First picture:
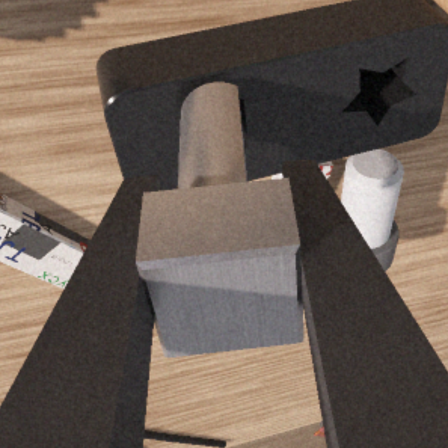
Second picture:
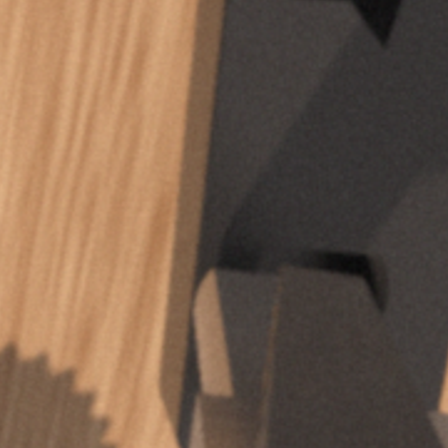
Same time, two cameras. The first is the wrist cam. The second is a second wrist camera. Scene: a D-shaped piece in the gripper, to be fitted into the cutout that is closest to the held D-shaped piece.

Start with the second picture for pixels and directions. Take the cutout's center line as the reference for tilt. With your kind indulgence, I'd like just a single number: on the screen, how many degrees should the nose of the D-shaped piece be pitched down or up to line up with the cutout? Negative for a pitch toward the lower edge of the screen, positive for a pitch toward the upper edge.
-11.2°

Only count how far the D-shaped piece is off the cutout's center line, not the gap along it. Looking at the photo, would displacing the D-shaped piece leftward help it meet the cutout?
No

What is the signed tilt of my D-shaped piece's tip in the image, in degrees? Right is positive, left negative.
6.3°
